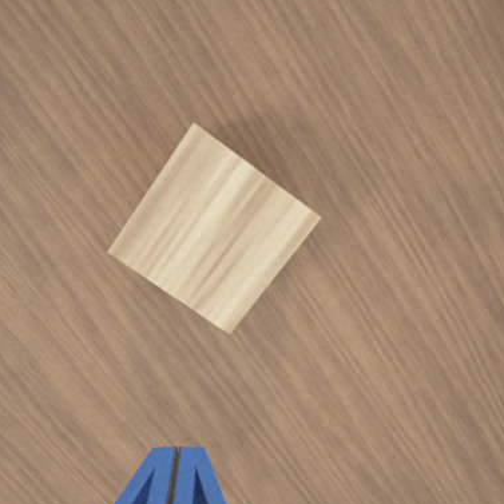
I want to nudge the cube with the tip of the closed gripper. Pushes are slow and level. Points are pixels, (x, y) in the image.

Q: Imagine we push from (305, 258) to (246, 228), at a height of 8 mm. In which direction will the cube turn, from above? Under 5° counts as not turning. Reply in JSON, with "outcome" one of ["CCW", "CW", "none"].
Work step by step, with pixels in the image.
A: In the image, it goes mostly left.
The center of mass is at (213, 222). Projected to the push's height, it's at (214, 216).
The push's line passes through the center of mass.
Pushing left, through the center of mass, slides it with almost no turn.
Answer: {"outcome": "none"}
